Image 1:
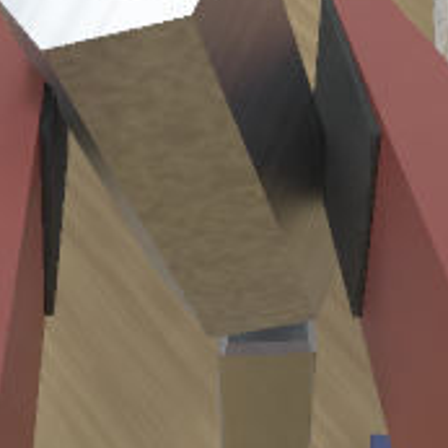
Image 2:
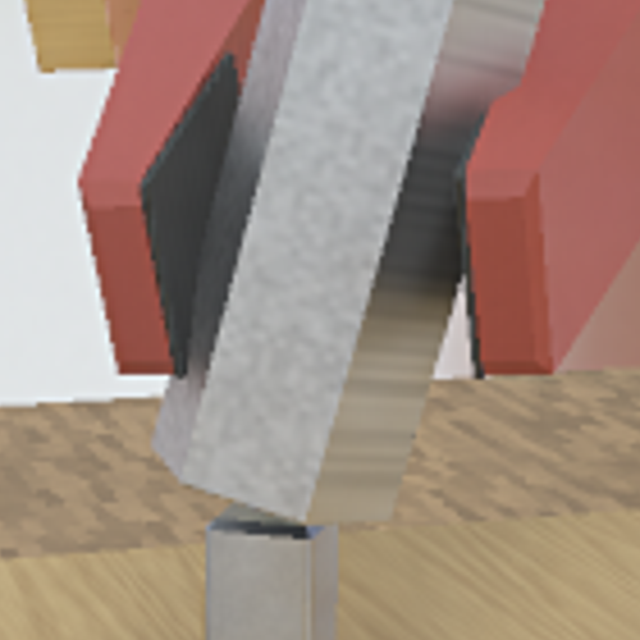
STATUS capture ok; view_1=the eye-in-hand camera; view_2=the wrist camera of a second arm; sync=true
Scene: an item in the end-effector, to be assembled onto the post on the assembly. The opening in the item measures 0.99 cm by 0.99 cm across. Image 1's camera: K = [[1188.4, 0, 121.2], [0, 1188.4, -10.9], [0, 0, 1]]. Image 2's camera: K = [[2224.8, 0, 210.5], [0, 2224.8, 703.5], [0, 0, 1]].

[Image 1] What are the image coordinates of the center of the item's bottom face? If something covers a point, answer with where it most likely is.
(251, 246)

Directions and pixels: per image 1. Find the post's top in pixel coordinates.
(264, 306)

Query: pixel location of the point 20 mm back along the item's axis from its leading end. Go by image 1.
(202, 137)

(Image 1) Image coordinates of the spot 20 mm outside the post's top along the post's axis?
(266, 181)

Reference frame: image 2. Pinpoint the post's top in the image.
(273, 509)

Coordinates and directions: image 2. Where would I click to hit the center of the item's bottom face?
(268, 486)

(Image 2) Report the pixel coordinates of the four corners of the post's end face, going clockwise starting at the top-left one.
(214, 518), (242, 493), (331, 502), (306, 527)

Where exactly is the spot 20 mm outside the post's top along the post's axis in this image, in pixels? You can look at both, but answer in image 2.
(277, 273)

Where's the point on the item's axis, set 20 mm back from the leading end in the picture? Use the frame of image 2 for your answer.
(334, 248)

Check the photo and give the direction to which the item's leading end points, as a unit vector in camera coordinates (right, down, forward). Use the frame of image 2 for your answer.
[-0.25, 0.91, 0.33]

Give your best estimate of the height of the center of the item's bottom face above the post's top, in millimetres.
3.4 mm

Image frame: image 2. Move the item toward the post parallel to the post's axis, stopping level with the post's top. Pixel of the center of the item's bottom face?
(267, 526)

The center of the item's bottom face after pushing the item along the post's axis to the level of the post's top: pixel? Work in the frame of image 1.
(251, 265)

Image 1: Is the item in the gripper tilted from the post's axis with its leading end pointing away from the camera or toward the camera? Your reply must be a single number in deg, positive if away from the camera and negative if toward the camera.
+6.8

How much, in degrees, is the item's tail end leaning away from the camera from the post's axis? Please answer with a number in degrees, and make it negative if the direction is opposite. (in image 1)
-6.8

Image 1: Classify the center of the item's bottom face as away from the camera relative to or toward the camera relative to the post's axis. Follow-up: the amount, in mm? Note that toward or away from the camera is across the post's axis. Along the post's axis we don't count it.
away, 4.7 mm

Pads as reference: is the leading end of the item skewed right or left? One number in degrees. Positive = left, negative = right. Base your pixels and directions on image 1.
-17.4

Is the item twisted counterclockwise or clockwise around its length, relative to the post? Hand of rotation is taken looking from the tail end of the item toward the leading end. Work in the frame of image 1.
clockwise

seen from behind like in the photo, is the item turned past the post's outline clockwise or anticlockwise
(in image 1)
clockwise

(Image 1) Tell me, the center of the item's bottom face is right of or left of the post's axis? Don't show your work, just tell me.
left

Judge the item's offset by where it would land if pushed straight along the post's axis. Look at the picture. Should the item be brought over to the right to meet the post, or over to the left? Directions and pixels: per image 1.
right

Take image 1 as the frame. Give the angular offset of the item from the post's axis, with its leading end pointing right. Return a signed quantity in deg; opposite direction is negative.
+12.6

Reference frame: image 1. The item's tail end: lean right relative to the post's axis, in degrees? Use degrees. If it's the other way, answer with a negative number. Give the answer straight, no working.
-12.6
